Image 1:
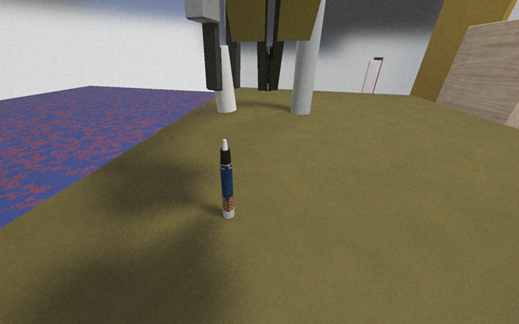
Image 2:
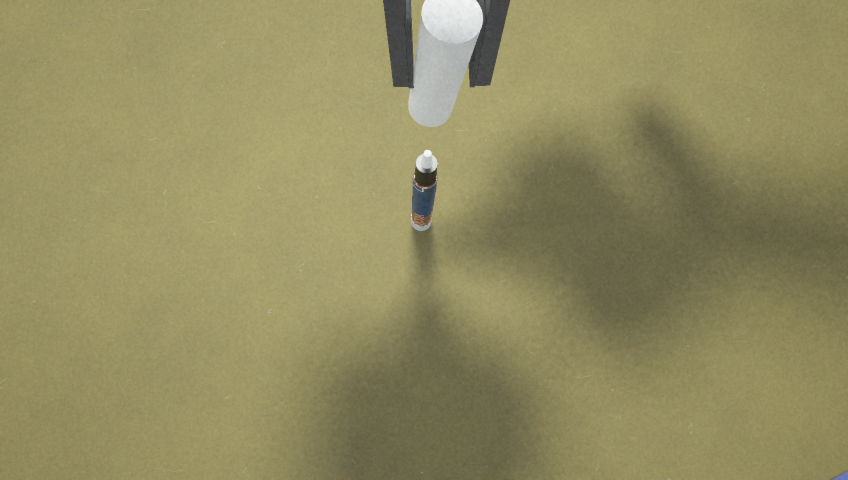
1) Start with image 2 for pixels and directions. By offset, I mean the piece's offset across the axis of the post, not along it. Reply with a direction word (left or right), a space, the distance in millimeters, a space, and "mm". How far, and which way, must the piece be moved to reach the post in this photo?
right 0.6 mm
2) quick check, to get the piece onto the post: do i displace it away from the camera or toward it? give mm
toward the camera, 3.9 mm
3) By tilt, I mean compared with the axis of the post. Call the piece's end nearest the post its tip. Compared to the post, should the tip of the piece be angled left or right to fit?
Right.
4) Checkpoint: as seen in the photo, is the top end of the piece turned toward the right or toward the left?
right
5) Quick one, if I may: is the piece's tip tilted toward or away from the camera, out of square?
Away
